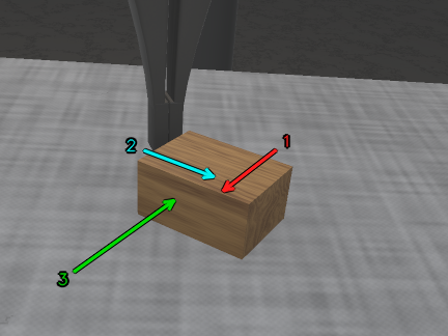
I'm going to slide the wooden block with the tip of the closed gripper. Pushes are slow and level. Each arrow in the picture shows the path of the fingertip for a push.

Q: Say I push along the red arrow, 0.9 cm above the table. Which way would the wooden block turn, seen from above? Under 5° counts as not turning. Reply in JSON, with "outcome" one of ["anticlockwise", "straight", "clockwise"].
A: {"outcome": "straight"}

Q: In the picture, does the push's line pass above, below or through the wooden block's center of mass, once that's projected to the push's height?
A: Through it

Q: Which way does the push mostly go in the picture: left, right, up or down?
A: left

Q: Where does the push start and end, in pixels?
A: From [275, 150] to [223, 190]
